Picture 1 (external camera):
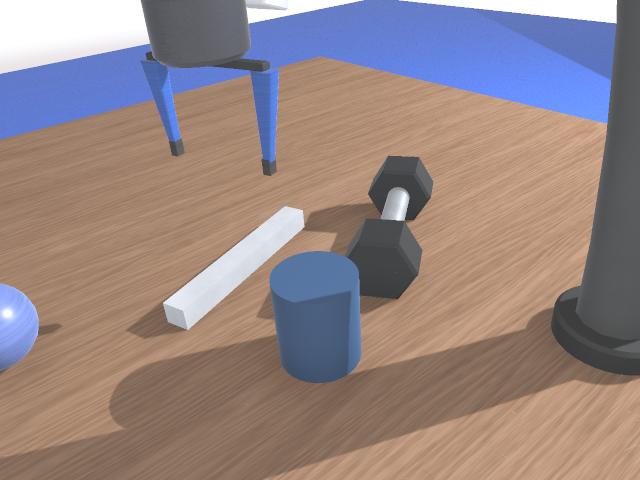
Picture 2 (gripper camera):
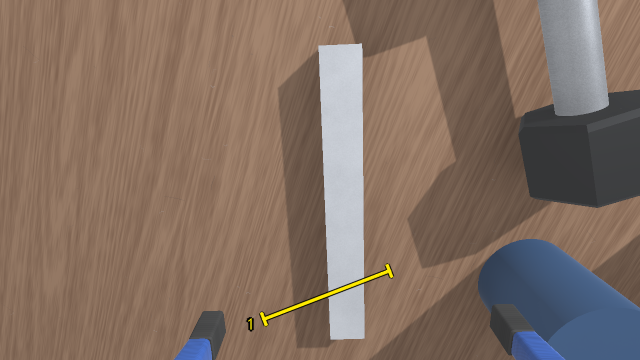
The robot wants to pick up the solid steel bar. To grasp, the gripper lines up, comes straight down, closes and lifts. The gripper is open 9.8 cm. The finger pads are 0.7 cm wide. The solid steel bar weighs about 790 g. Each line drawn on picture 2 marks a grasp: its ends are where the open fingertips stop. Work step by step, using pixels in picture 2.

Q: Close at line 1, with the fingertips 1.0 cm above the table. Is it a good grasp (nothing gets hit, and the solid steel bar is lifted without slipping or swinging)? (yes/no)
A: Open fingertips: [263, 319] and [389, 270]
Way in: clear.
The fingers overlap it by 1.2 cm from their tips.
Width at the pads: 3.0 cm
Once gripped, the pads press on it about 25° from head-on.
Weight: about 790 g
Center of mass: [343, 203], 6.4 cm horizontally from the middle of where it's gripped
That's more twist than the pads can resist.
Answer: no
